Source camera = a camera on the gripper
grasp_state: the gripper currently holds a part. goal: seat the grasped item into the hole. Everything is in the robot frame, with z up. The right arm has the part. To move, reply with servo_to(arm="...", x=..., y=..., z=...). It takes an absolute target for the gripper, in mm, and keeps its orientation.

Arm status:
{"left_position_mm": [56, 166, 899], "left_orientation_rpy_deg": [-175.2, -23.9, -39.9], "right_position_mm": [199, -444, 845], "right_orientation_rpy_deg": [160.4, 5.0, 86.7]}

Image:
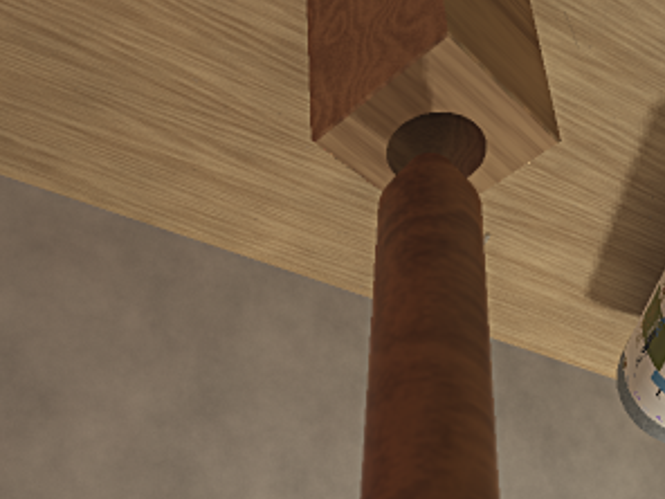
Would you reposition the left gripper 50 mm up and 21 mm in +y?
servo_to(arm="left", x=56, y=187, z=949)

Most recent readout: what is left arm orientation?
[-175.2, -23.9, -39.9]
